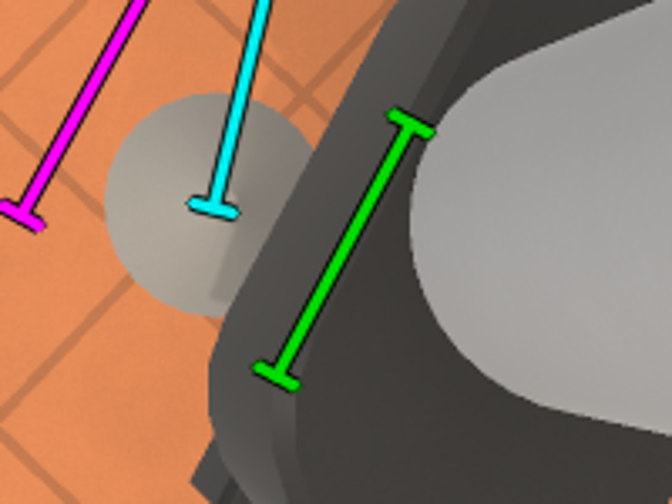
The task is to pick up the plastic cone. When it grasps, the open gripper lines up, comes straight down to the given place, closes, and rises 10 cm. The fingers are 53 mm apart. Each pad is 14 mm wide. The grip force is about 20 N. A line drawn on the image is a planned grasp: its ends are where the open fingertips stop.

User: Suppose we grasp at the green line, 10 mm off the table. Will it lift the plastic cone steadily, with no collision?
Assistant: No
